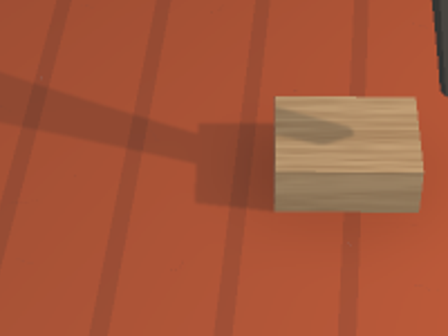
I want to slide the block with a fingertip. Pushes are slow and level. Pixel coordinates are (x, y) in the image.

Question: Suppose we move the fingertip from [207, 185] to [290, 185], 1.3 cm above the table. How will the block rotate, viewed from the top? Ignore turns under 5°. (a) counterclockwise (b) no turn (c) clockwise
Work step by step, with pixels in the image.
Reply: In the image, it goes mostly right.
The center of mass is at [346, 153].
The push's line passes below the center of mass.
Pushing right, below the center of mass, turns it counterclockwise.
Answer: a
